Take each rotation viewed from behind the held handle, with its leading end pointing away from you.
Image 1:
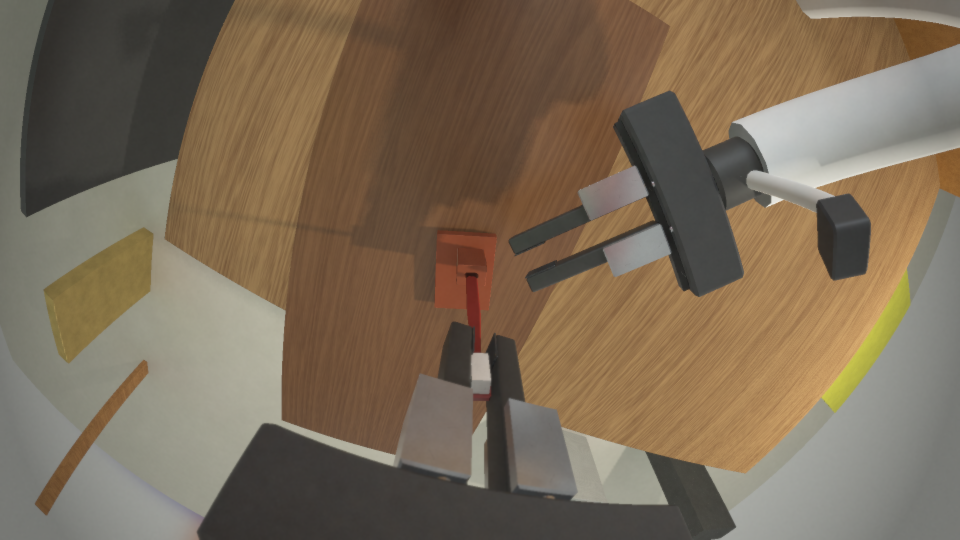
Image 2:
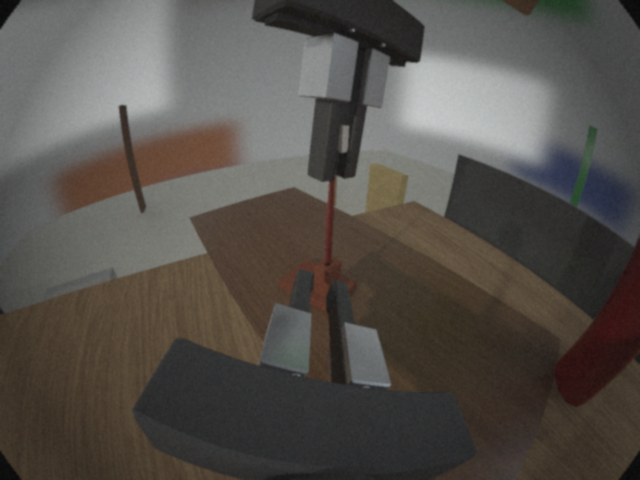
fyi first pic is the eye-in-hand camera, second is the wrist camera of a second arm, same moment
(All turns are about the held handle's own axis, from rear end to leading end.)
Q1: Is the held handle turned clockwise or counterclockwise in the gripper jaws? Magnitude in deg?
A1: counterclockwise, 14.7 degrees

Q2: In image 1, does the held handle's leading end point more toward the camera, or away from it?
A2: away
